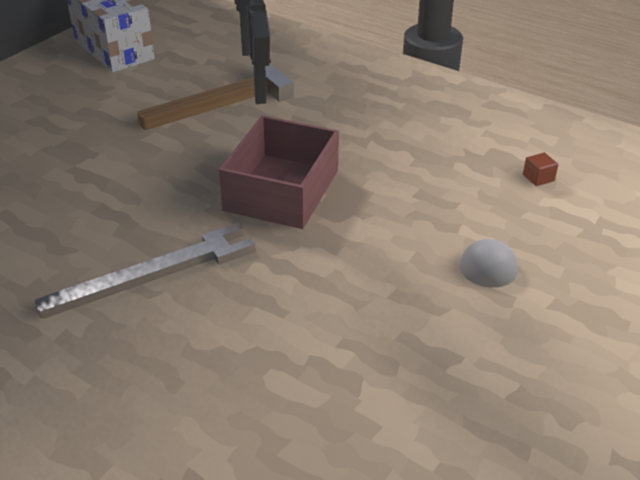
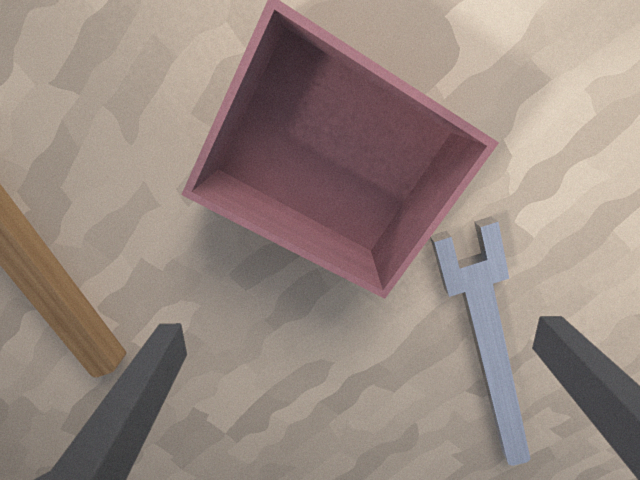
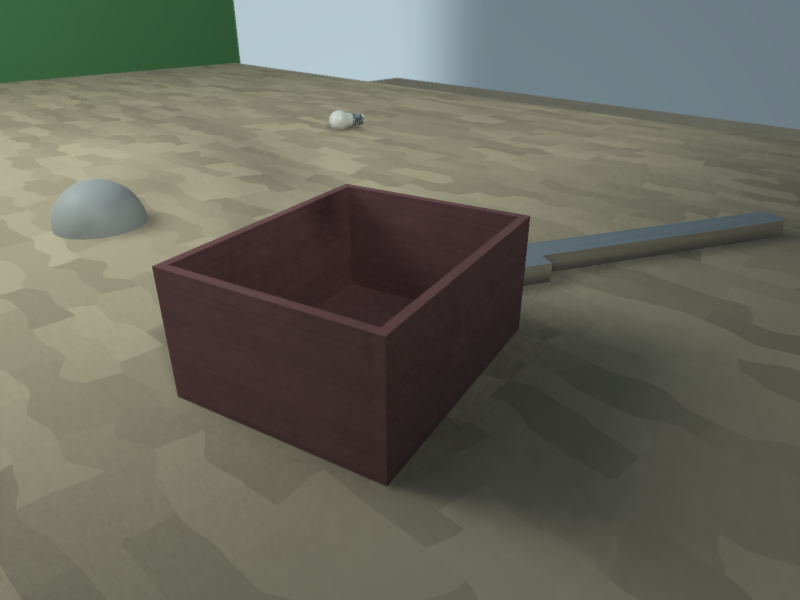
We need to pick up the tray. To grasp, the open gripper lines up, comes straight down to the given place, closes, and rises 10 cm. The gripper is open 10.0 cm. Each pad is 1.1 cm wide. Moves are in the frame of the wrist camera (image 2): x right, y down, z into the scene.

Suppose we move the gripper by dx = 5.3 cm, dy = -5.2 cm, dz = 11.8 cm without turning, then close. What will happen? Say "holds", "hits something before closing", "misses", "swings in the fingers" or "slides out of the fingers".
holds

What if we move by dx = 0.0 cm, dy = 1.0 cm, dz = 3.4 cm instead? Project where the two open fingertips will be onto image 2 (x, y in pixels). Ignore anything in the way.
(216, 343) and (484, 338)

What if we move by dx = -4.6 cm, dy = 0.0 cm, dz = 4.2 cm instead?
(105, 312) and (357, 307)
